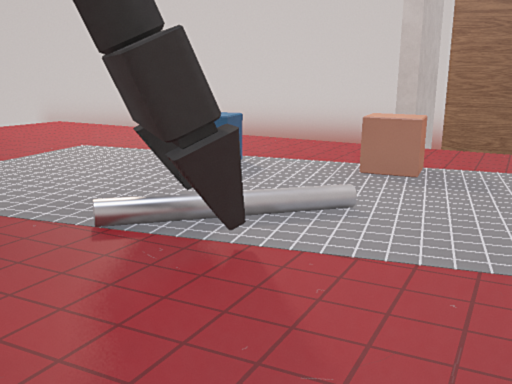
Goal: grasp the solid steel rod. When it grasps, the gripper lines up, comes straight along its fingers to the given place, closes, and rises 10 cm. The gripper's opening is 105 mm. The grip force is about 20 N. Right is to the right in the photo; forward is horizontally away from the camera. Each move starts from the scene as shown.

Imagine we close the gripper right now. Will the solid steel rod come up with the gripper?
Yes.

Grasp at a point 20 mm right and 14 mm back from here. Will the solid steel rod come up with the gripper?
Yes

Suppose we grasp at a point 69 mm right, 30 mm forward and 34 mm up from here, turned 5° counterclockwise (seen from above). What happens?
The fingers miss it, and close on air.

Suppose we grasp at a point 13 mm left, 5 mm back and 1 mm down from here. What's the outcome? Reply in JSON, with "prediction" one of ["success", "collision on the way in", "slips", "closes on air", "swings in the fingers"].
{"prediction": "success"}

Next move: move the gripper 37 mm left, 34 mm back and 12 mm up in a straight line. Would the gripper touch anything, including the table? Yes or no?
No
